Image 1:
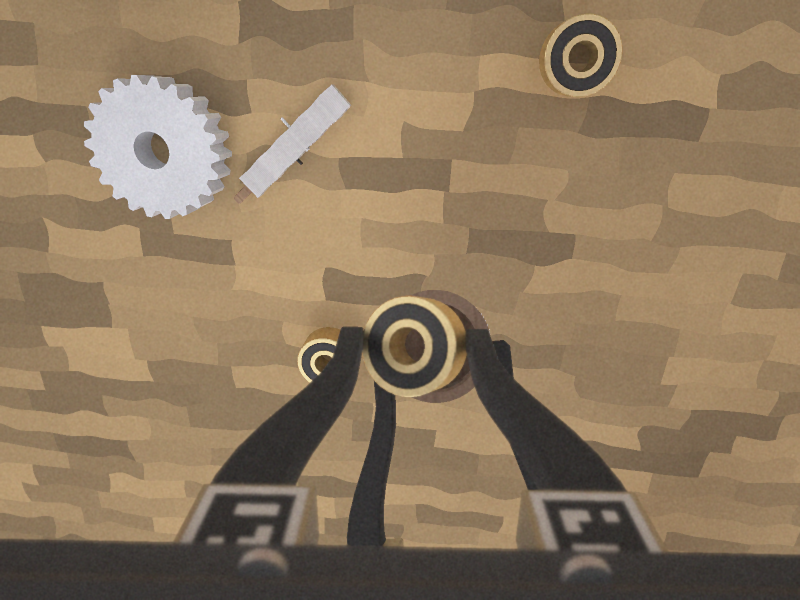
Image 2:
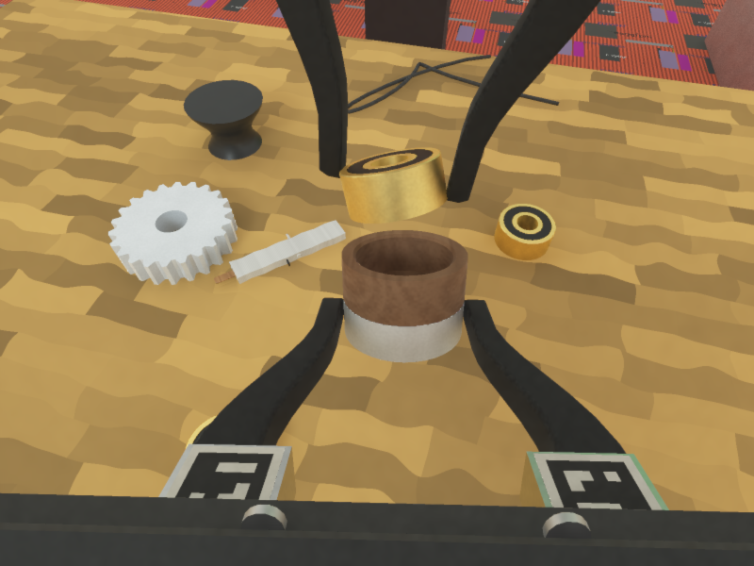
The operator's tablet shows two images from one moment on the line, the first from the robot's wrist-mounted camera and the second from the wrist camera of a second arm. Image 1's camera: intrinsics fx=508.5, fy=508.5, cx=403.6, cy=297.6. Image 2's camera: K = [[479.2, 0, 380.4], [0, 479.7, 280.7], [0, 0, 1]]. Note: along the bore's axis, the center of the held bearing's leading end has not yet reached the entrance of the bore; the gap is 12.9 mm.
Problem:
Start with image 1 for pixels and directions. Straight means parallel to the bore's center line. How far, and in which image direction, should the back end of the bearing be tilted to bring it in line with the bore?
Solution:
11° to the right
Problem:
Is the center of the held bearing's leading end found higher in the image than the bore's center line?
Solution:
yes
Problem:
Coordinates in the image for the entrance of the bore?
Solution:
(434,346)
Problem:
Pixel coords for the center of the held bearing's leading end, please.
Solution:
(421,344)
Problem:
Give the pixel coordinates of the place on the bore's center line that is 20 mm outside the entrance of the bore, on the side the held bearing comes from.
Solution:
(425,349)
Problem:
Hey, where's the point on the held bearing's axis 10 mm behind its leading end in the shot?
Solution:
(409,345)
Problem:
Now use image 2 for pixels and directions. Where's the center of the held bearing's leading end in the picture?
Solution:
(397,205)
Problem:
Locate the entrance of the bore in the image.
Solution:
(404,252)
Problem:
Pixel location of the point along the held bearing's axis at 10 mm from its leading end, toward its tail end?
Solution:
(390,167)
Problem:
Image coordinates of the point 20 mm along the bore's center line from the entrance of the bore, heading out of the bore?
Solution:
(405,180)
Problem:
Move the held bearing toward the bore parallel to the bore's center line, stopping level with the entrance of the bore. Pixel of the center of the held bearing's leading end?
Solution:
(397,250)
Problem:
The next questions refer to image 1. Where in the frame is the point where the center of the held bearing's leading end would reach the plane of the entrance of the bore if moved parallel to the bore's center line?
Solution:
(427,342)
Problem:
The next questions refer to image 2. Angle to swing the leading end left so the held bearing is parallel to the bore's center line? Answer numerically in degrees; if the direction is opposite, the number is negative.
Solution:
11
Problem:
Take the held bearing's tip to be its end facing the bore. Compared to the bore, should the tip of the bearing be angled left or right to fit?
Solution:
Left.
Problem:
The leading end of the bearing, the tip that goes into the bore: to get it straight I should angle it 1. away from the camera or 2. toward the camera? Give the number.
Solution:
1
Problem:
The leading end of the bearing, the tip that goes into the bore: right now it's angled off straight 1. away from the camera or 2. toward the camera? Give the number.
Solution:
2
